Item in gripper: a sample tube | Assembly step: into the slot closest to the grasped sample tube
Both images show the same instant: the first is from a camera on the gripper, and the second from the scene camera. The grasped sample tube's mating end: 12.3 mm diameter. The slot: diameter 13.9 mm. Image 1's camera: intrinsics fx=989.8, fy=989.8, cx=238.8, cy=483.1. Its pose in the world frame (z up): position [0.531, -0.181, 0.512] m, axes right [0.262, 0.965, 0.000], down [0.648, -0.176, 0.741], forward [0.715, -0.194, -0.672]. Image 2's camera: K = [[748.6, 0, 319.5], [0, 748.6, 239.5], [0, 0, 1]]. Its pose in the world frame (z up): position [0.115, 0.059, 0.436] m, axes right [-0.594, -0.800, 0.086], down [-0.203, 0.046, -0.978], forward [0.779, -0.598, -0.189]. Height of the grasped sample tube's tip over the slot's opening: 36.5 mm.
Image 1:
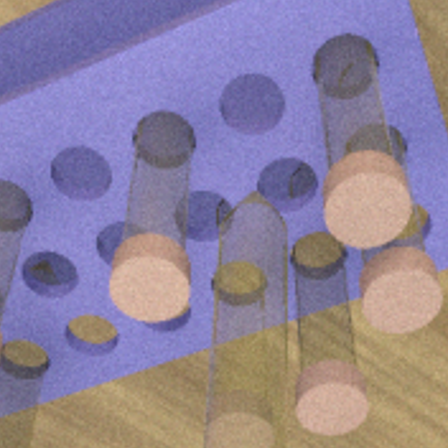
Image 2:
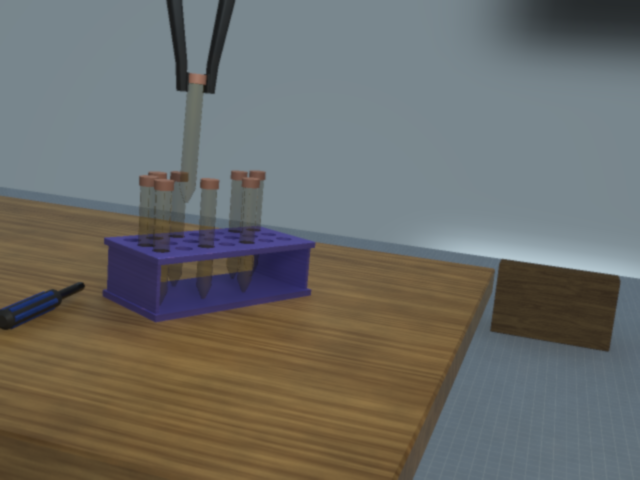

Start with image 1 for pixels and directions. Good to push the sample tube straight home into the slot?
Yes. It's lined up and straight, so guide it straight in.
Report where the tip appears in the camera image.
[254, 198]
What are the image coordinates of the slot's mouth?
[252, 105]
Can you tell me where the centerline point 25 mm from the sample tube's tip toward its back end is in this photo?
[251, 279]
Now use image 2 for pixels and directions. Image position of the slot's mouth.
[184, 248]
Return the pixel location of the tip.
[186, 202]
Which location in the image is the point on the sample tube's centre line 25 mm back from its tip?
[188, 169]
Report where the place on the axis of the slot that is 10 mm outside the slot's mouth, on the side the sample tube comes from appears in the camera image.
[184, 235]
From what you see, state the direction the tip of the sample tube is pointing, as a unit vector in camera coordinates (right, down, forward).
[-0.11, 0.98, 0.16]
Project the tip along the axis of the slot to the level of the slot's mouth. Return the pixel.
[183, 248]
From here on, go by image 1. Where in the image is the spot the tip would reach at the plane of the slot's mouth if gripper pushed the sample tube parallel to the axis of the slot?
[253, 104]
